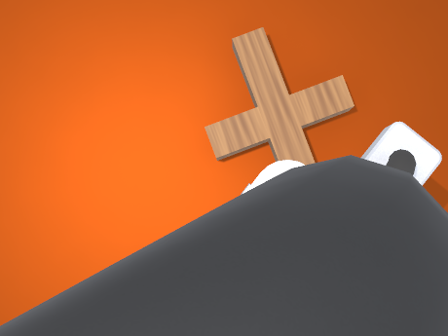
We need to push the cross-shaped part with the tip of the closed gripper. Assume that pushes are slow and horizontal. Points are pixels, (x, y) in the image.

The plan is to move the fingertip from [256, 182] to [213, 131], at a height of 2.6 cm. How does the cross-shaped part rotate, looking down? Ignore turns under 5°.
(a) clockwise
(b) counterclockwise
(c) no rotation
a
